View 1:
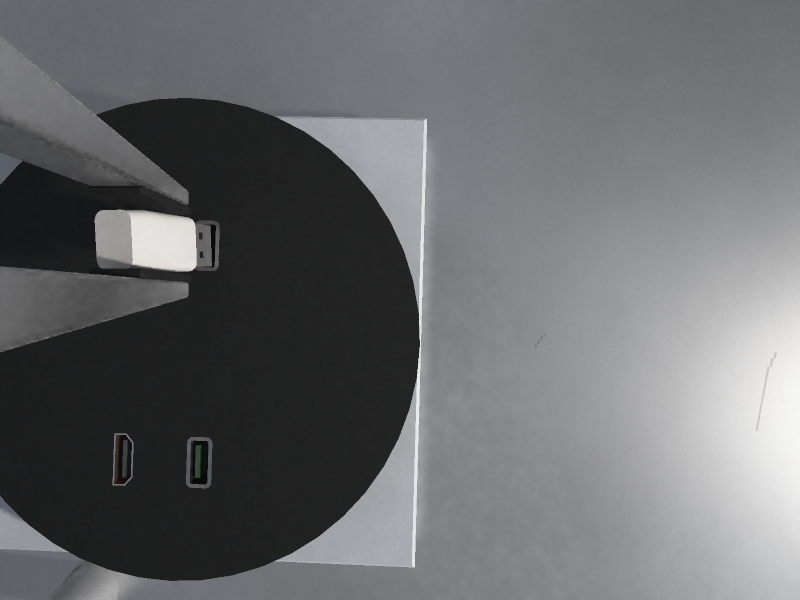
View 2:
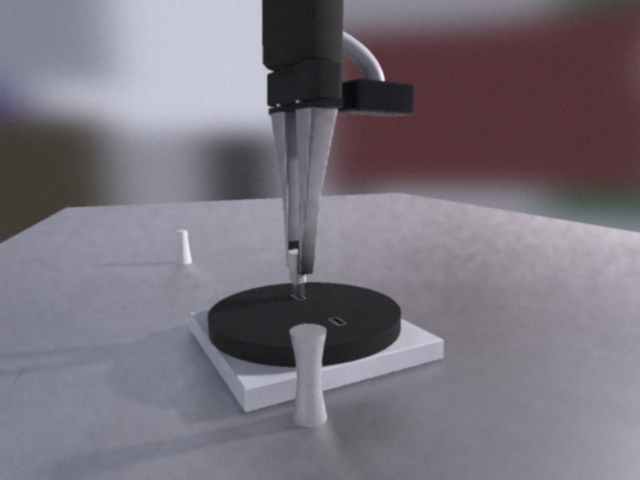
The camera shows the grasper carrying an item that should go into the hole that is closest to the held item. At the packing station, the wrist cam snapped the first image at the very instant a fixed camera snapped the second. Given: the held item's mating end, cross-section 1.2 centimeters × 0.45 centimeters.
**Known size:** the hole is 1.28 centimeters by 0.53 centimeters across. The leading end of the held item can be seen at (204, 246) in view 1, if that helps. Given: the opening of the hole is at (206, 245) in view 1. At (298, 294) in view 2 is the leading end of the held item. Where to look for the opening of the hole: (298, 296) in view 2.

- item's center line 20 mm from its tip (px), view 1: (162, 243)
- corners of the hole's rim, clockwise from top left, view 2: (292, 295), (298, 294), (304, 298), (299, 299)
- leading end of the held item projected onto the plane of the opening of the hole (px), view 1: (207, 247)
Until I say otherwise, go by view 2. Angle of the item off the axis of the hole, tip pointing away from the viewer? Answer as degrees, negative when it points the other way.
7
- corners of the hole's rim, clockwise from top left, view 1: (198, 224), (216, 224), (214, 267), (197, 267)
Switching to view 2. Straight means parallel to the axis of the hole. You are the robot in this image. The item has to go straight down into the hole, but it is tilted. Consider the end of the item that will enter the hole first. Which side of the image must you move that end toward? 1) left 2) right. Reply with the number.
1
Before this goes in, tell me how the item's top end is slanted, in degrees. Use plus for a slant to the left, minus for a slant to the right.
+3°
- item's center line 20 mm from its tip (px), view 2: (297, 272)
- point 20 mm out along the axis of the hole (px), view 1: (172, 235)
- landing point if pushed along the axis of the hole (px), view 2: (299, 297)
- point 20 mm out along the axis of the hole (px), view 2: (298, 273)
